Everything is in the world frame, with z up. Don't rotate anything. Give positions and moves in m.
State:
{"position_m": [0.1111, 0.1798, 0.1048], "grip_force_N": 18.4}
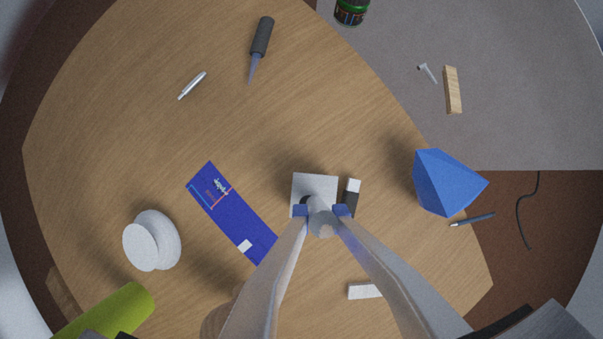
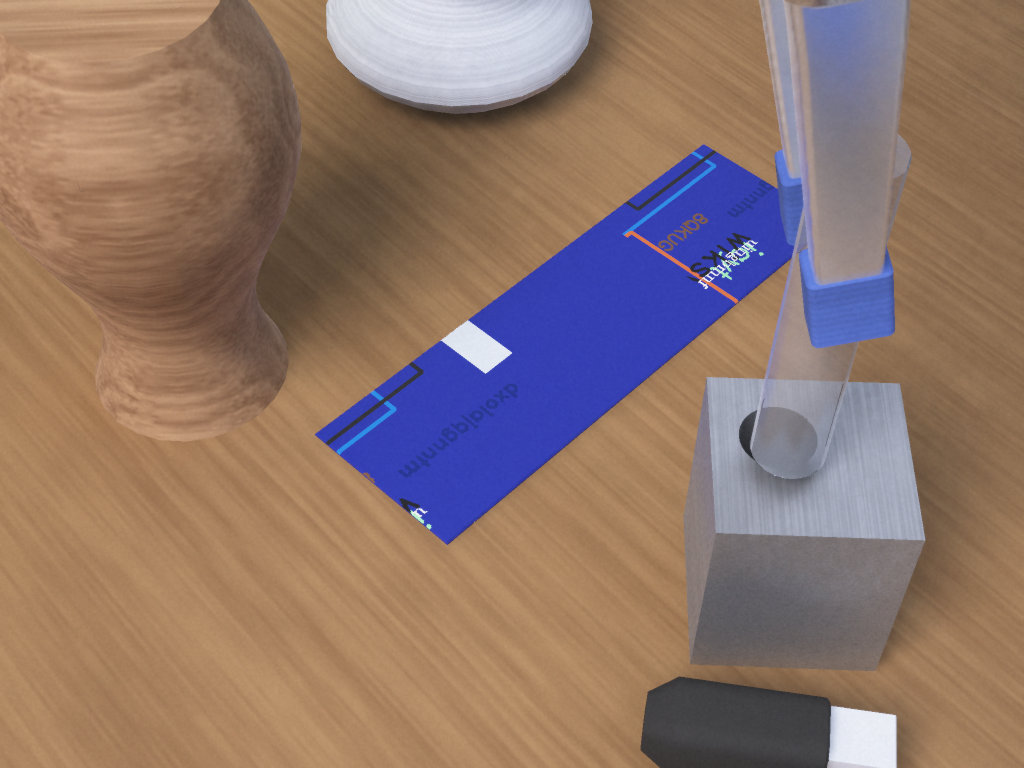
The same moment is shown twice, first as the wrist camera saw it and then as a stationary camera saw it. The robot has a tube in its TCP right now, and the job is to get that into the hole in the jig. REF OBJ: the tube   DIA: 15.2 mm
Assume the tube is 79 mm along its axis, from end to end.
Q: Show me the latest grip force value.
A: 18.4 N
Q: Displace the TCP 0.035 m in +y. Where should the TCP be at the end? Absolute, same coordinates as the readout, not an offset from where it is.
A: [0.1111, 0.2148, 0.1048]
